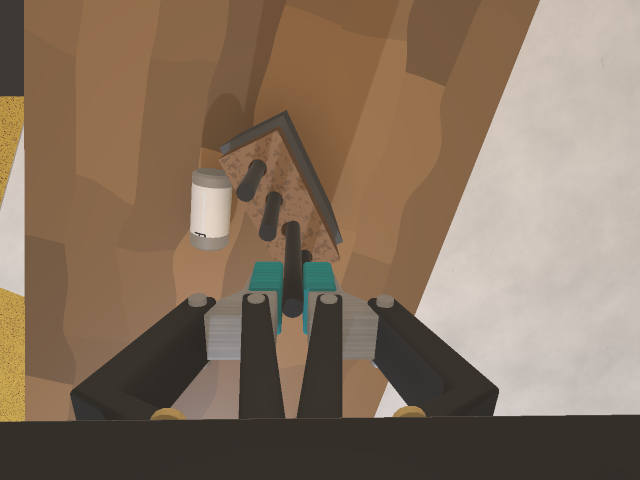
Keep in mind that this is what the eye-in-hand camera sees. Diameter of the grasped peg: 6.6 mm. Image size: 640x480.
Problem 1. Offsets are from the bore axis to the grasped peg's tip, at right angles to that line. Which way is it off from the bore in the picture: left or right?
Right
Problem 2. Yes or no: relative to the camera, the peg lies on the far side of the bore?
No
